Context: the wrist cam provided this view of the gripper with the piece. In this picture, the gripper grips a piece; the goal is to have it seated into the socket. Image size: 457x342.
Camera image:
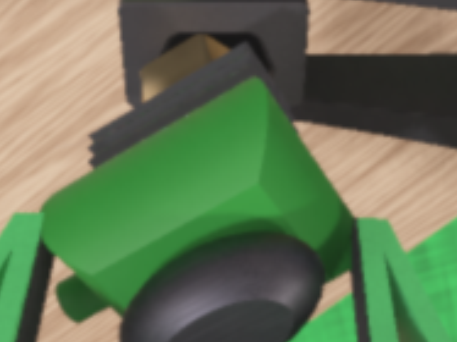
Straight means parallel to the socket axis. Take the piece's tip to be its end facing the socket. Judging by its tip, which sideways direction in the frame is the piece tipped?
Left

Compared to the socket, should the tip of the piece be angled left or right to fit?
Right.

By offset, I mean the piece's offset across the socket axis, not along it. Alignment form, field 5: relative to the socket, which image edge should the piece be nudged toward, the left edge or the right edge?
Right edge

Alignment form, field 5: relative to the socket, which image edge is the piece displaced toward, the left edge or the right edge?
Left edge

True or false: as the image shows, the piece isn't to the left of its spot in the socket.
False

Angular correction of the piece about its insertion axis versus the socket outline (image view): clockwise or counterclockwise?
clockwise

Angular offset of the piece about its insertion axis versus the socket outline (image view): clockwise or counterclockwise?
counterclockwise

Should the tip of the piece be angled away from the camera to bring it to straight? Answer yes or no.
no

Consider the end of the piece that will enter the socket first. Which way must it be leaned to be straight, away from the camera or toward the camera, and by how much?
Toward the camera, 5.2°

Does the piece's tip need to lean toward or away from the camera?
It needs to lean toward the camera.
